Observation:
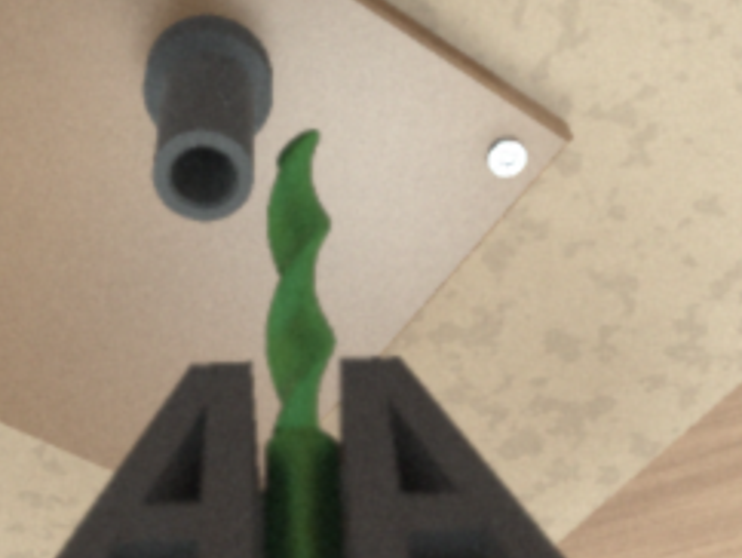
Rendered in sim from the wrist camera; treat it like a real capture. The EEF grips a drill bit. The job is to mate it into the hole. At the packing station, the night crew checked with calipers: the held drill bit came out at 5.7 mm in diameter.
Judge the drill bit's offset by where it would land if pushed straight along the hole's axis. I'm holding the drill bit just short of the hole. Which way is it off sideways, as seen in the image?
Right.
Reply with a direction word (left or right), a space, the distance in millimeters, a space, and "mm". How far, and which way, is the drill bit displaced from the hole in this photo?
right 9 mm
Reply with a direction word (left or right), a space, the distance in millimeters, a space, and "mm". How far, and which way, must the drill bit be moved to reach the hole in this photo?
left 9 mm
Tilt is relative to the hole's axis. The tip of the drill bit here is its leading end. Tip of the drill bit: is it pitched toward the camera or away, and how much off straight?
Toward, 8°
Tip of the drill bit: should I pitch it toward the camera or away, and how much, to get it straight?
Away, 8°
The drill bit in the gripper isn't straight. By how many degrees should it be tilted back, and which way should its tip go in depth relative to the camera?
8°, tip away from the camera
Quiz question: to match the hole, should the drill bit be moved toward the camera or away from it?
Away from it
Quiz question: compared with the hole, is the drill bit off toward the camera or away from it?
Toward it
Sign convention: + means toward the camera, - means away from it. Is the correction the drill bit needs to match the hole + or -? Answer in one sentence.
The correction is -.
